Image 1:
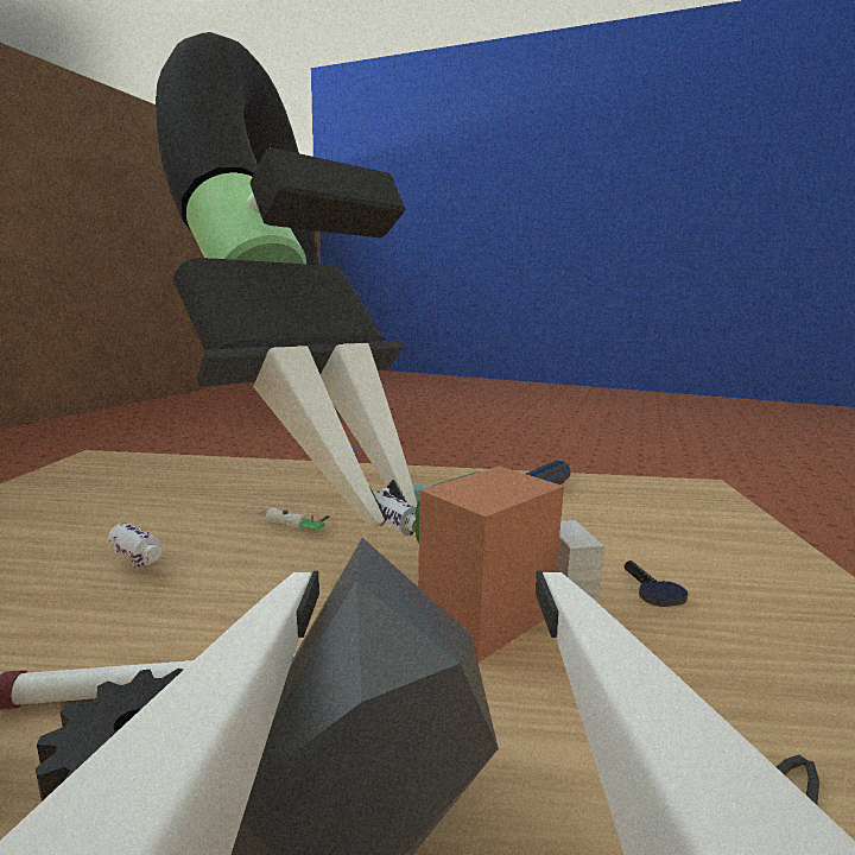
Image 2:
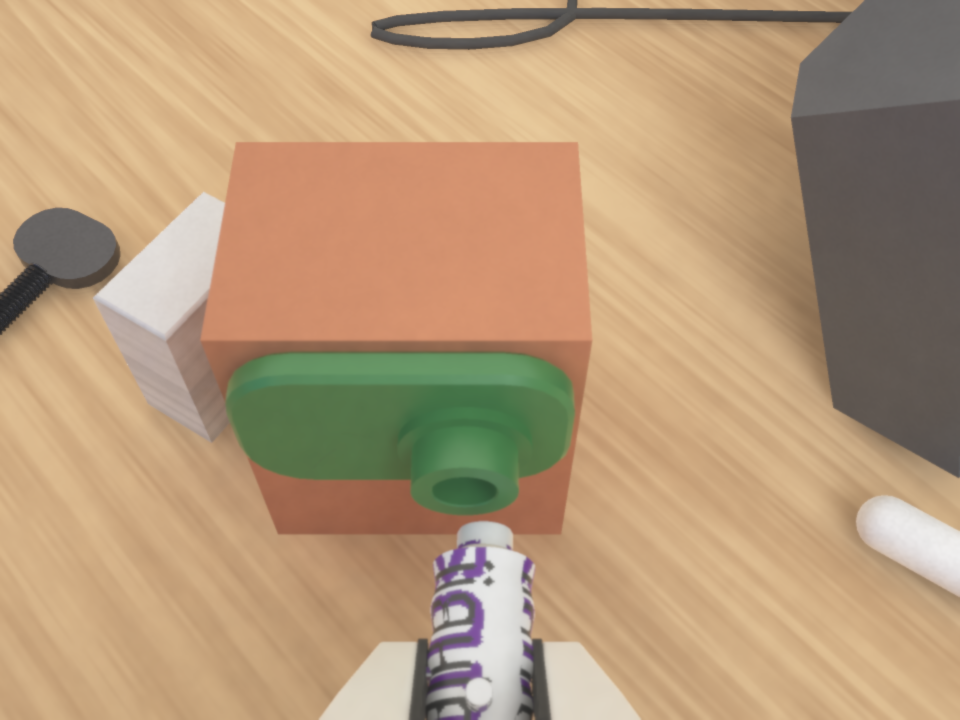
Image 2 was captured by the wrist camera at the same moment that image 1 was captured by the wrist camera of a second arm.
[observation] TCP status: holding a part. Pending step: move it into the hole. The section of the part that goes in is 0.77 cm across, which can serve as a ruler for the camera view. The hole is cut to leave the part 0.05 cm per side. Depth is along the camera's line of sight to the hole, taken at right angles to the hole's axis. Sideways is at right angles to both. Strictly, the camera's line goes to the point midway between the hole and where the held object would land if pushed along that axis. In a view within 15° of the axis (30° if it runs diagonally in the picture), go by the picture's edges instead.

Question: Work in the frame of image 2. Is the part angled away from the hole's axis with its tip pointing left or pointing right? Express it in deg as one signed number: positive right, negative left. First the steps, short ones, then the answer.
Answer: Tip at (485, 532)
20 mm back along its center line: (480, 676)
If it were straight, that would be at (485, 676)
The difference has a component of 5.4 px left
At about 7.77 px/mm, that's 5.4 / 7.77 = 0.7 mm
Its back end leans asin(0.7 / 20) = 2° that way, so its tip points right
Final answer: 2
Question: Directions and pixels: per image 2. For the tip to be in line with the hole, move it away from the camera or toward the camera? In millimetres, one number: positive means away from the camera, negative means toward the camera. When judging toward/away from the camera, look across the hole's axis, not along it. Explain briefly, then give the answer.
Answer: Image 2: tip at (485, 532), hole at (464, 492)
Image 1: tip at (418, 524), hole at (427, 510)
Let g be the gap along the axis, d the offset away from image 2's camera, and s the offset to the right in image 2
s ≈ 2.9 mm
In image 2 it looks 5.5 mm out along the axis: 0.9 g + 0.44 d = 5.5
In image 1 it looks 7.7 mm across the axis (down is positive): 0.85 d + 0.53 s = 7.7
Solving: g = 2.6 mm, d = 7.3 mm
Final answer: -7.3
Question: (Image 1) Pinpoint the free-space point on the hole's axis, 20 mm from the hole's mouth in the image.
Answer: (398, 497)
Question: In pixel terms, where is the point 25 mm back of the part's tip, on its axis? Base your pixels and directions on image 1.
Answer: (385, 507)
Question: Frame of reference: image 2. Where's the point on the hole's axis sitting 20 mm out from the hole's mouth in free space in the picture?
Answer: (463, 638)
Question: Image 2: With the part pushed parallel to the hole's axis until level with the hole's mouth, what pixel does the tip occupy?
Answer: (485, 515)
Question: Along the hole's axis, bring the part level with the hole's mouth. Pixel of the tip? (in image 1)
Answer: (422, 526)
